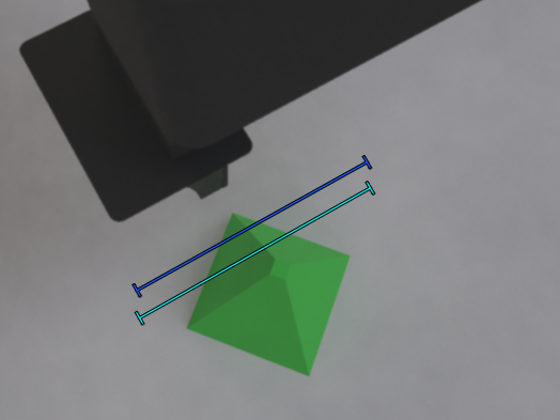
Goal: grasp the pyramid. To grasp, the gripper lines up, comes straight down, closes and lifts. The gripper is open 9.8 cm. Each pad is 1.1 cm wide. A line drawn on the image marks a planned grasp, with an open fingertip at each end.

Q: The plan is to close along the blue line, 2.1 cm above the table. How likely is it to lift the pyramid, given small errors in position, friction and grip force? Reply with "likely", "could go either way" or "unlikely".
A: unlikely
